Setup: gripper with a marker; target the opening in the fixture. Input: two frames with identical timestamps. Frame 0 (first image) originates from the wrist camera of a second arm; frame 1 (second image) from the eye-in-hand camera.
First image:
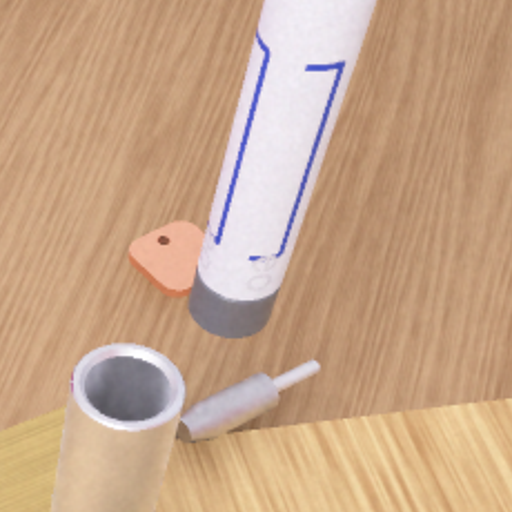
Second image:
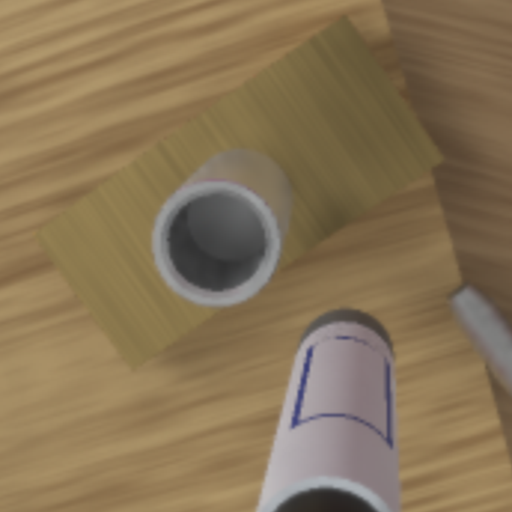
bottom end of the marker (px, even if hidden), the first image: (228, 310)
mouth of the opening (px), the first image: (128, 384)
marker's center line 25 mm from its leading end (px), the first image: (253, 224)
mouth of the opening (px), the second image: (215, 243)
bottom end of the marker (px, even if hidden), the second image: (346, 353)
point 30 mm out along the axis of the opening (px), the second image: (198, 274)
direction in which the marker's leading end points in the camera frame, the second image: [0.05, -0.32, 0.95]
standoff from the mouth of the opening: 0 mm
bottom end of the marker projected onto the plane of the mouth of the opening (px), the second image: (346, 353)
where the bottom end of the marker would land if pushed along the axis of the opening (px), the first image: (228, 312)

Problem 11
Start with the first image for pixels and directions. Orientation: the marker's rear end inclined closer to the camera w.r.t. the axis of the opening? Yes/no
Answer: yes

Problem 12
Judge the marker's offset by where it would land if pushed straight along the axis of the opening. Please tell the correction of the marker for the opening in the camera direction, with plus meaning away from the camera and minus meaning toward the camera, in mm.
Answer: -26 mm

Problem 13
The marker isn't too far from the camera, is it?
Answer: Yes, it is.

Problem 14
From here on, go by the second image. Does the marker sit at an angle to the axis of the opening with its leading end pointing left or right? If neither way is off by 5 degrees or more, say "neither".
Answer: neither

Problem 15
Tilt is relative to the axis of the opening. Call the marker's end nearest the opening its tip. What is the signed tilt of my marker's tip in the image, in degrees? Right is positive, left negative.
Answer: 2°
